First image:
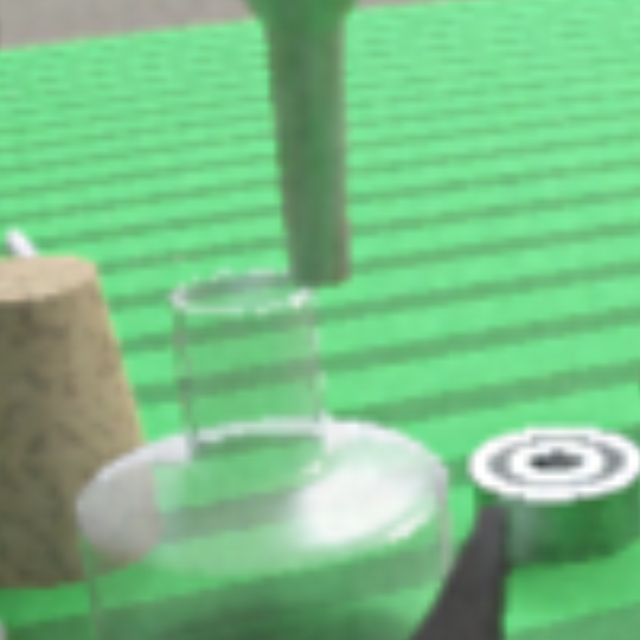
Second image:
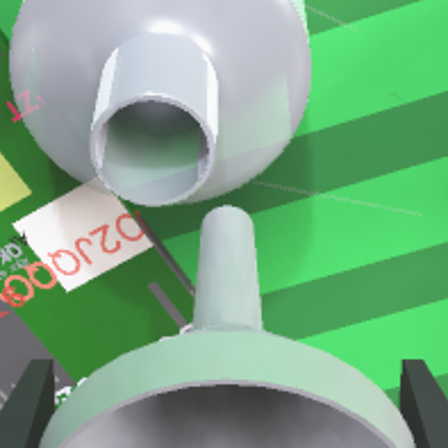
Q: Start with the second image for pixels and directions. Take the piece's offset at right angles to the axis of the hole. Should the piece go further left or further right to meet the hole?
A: left
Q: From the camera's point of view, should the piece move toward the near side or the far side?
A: Toward the near side.
